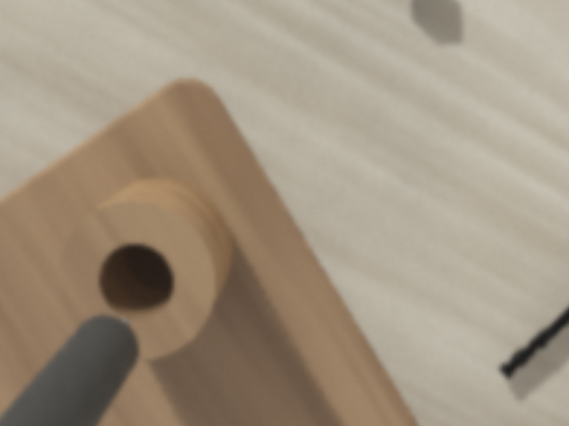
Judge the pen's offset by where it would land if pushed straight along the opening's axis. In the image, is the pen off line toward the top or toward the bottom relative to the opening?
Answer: Toward the bottom
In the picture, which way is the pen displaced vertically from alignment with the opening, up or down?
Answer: Down
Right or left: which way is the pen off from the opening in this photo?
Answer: It's off to the left.
